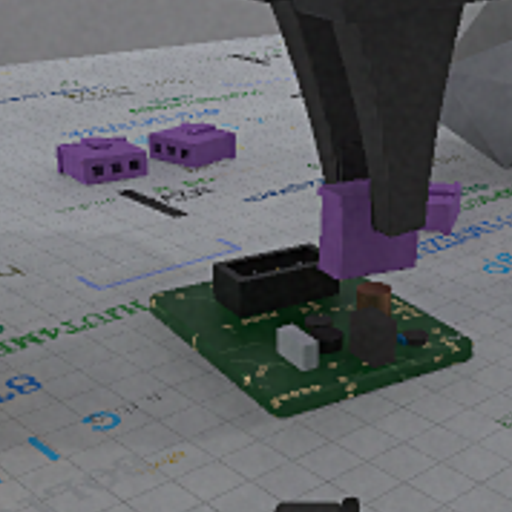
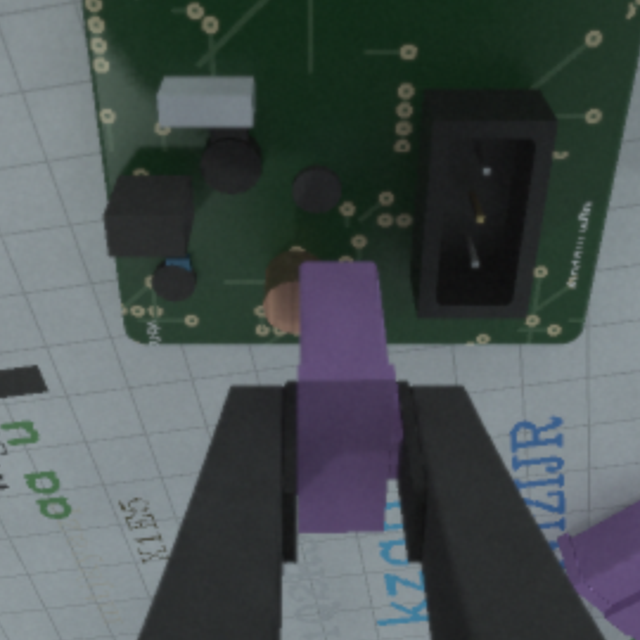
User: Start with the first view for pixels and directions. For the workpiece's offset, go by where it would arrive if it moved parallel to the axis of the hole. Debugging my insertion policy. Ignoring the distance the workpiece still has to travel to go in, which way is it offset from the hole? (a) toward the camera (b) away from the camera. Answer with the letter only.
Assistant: a

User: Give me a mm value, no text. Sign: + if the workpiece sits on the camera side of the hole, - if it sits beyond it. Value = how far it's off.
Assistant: 6

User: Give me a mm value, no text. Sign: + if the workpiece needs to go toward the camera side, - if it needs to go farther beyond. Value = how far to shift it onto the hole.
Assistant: -6

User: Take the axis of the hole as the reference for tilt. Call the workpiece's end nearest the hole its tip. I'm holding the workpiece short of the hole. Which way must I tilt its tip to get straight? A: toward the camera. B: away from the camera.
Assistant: B

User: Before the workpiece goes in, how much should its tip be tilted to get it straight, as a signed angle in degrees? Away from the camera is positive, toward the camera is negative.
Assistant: +2°

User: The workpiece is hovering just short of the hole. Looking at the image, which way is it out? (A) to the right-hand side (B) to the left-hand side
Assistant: A

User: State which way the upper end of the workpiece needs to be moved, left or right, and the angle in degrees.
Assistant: Left, 3 degrees

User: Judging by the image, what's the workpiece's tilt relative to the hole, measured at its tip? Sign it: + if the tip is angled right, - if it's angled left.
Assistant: -3°
